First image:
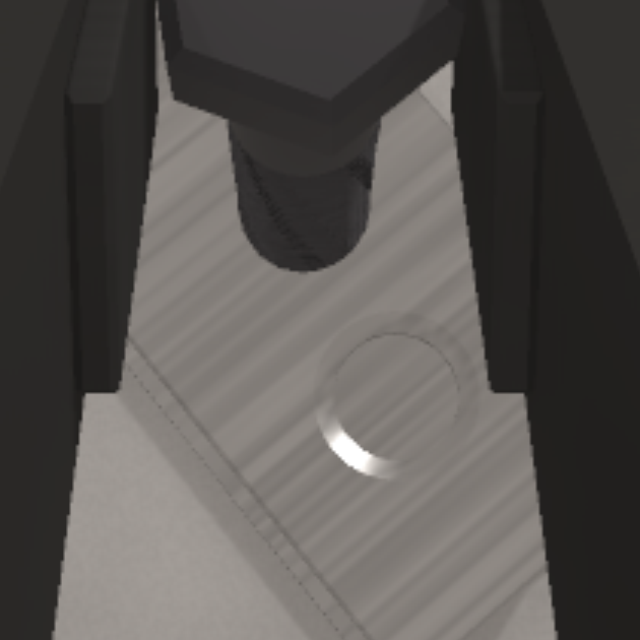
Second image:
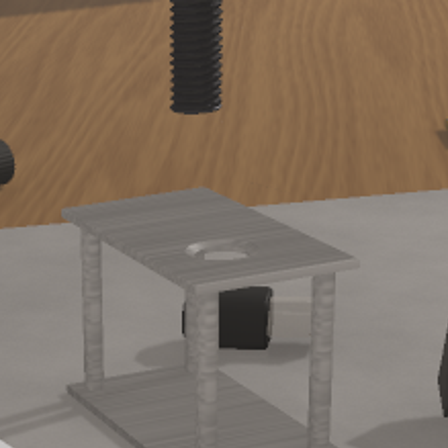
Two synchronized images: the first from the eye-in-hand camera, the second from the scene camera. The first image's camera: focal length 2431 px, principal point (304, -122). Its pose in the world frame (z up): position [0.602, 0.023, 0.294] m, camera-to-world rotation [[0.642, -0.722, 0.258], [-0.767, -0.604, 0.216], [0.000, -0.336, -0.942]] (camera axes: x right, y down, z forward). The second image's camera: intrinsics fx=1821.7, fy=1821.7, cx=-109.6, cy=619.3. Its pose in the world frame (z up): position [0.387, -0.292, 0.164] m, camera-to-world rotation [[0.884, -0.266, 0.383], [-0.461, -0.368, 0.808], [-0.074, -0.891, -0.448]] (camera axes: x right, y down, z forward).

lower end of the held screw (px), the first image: (303, 209)
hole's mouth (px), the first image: (396, 394)
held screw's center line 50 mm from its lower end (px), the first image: (303, 63)
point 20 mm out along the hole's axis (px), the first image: (404, 365)
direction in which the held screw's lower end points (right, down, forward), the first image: [0.00, 0.34, 0.94]
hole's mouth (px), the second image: (222, 249)
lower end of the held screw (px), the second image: (196, 109)
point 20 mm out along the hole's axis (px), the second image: (222, 160)
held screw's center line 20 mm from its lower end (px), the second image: (196, 17)
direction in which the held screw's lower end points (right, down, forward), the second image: [0.07, 0.89, 0.45]
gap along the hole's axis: 29 mm
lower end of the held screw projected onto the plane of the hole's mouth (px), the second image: (195, 233)
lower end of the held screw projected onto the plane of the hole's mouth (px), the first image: (304, 267)
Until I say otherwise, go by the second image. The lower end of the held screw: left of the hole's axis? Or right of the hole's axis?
left
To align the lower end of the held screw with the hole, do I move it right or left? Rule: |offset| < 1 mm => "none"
right
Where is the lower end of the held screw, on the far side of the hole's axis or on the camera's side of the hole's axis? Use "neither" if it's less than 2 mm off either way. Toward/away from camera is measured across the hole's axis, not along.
far side
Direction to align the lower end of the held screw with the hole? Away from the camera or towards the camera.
towards
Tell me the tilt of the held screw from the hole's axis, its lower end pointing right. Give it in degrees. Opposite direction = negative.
0
